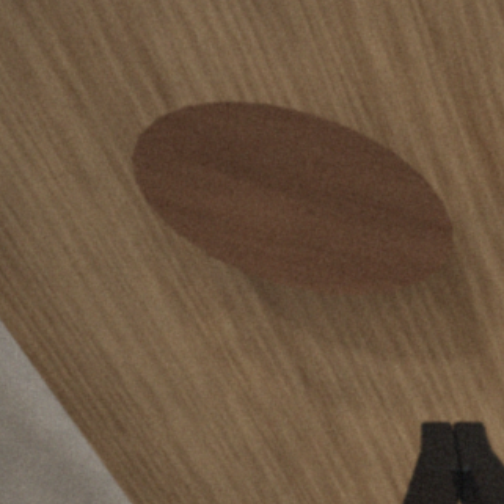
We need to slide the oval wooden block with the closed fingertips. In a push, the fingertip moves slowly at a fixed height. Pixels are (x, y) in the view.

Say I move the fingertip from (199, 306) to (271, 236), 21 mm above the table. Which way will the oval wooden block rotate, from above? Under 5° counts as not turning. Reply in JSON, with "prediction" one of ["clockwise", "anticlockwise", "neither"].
{"prediction": "neither"}
